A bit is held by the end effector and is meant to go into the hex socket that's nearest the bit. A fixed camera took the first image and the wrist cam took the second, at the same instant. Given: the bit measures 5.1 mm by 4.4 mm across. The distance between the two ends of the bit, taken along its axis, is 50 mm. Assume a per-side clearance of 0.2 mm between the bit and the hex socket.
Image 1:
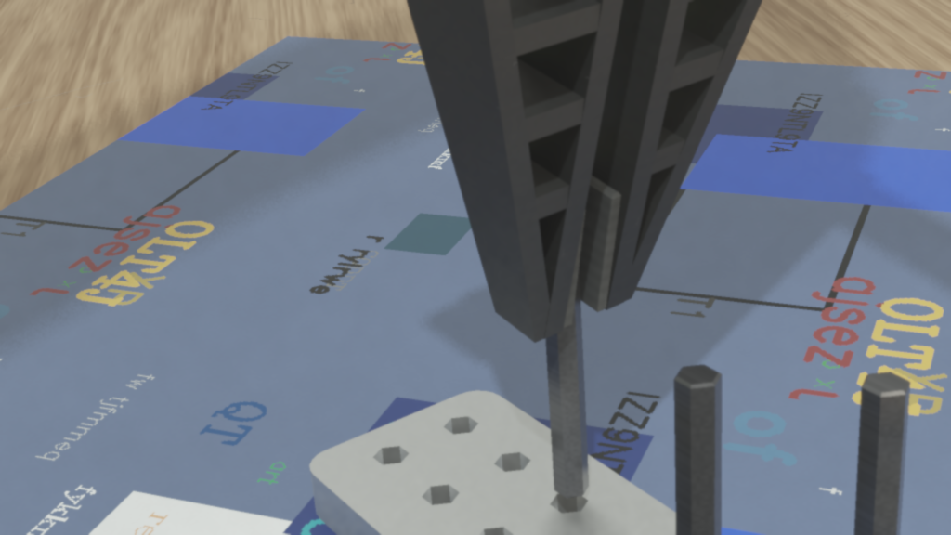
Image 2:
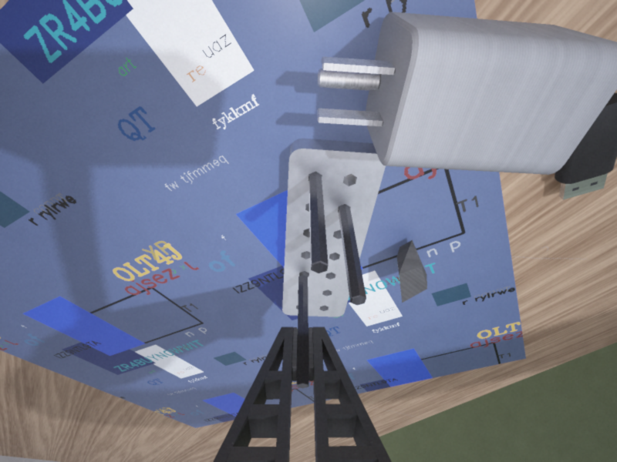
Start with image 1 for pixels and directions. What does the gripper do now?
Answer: Twist the bit 4° clockwise, as seen from its back end. Then guide it straight in.
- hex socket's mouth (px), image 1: [569, 502]
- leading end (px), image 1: [571, 489]
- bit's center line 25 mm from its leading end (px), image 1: [563, 335]
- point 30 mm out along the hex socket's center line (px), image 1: [559, 317]
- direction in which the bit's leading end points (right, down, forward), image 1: [0.07, 0.90, 0.43]
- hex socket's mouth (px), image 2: [304, 274]
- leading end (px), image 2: [303, 277]
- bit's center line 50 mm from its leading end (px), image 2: [302, 385]
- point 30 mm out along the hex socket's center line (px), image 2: [304, 330]
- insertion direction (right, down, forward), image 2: [-0.01, -0.67, 0.75]
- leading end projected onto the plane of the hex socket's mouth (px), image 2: [303, 274]
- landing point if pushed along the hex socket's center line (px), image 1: [572, 501]
